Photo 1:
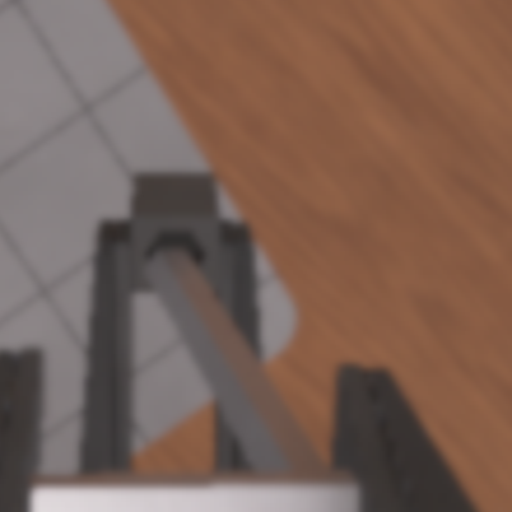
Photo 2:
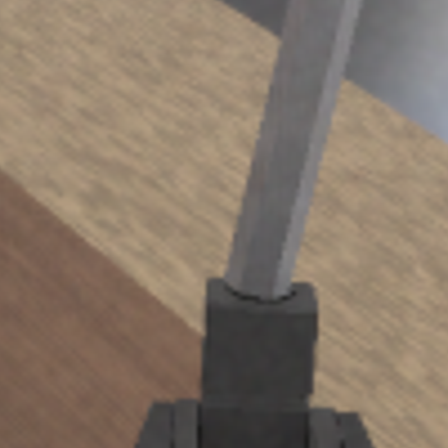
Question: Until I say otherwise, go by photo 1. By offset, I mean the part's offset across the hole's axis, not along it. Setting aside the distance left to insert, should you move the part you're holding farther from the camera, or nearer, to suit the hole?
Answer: Nearer
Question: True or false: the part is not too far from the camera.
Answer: False
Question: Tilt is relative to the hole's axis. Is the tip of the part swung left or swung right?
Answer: It's swung left.
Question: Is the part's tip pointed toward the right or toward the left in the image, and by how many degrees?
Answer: Toward the left, 9.7°
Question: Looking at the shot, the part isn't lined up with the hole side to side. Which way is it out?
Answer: Left
